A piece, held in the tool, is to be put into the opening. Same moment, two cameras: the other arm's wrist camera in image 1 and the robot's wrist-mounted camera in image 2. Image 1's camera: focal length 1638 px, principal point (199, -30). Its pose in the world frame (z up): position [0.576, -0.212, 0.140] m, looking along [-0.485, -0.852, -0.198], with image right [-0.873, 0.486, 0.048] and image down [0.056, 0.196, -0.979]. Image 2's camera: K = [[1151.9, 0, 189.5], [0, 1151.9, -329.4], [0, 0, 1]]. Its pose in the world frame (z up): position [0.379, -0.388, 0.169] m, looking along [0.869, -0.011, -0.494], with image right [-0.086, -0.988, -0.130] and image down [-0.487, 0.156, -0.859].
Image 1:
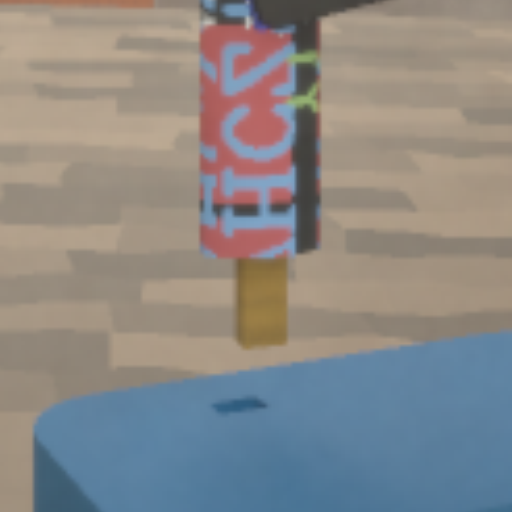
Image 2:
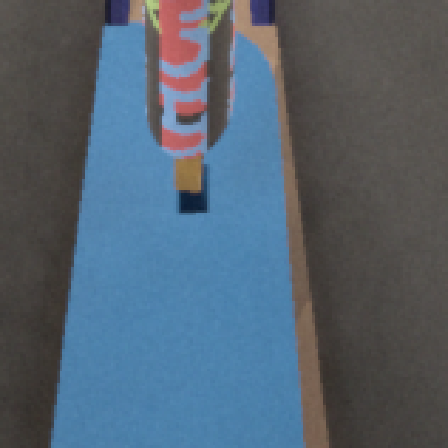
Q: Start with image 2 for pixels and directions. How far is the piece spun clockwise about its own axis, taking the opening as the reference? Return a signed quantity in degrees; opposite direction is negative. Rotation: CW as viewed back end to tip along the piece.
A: +5.0
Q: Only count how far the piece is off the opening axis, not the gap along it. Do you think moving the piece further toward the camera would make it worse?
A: Yes
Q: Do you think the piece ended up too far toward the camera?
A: Yes
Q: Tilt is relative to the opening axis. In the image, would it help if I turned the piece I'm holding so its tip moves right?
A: Yes
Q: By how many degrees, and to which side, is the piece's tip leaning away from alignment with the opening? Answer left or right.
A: 2.0 degrees, left
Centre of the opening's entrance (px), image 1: (238, 405)
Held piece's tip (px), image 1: (261, 343)
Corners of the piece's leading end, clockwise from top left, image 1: (235, 342), (278, 338), (287, 344), (243, 349)
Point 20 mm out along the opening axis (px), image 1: (240, 254)
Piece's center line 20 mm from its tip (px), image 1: (260, 191)
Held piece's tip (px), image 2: (189, 169)
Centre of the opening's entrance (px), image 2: (192, 188)
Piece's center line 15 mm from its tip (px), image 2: (189, 82)
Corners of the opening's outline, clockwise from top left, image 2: (177, 165), (207, 164), (208, 213), (177, 213)
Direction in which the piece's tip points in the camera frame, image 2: [0.00, 0.87, 0.50]
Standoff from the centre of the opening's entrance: 8 mm
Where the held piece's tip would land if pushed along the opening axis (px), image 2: (192, 211)
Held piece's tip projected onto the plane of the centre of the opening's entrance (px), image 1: (260, 402)
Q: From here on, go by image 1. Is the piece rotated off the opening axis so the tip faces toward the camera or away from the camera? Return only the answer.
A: Toward
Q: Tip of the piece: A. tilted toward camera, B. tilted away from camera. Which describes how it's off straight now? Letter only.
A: A
